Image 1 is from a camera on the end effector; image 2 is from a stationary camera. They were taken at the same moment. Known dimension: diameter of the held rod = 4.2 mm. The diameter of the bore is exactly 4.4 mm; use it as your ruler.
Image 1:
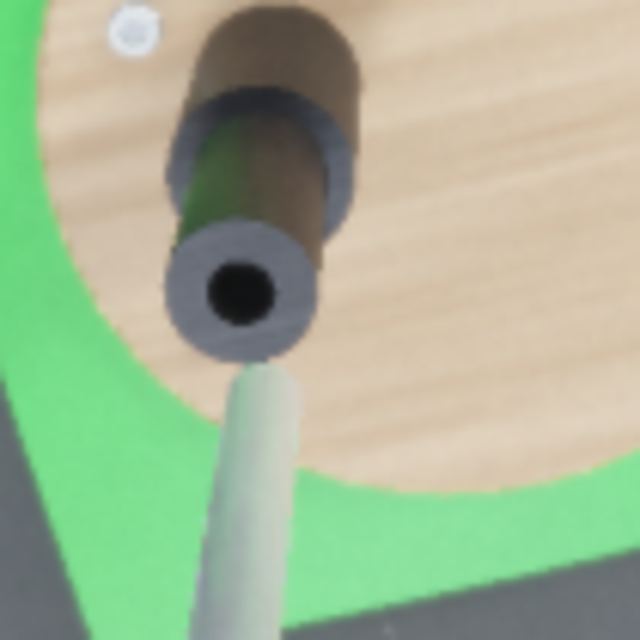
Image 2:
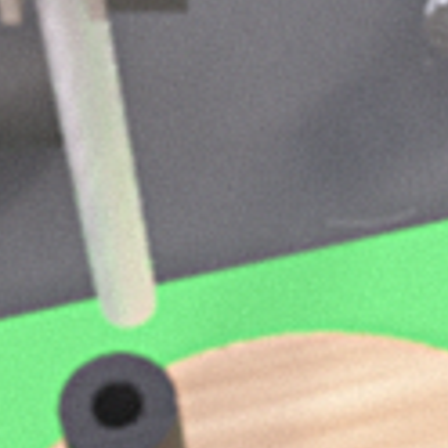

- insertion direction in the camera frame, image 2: [0.03, 0.60, 0.80]
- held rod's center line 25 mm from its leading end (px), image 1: [234, 626]
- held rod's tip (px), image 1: [264, 397]
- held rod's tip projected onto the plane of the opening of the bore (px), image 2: [147, 401]
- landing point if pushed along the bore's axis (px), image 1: [278, 289]
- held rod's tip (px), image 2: [127, 302]
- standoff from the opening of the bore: 16.1 mm
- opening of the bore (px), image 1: [240, 293]
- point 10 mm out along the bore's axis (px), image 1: [229, 357]
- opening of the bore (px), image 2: [117, 404]
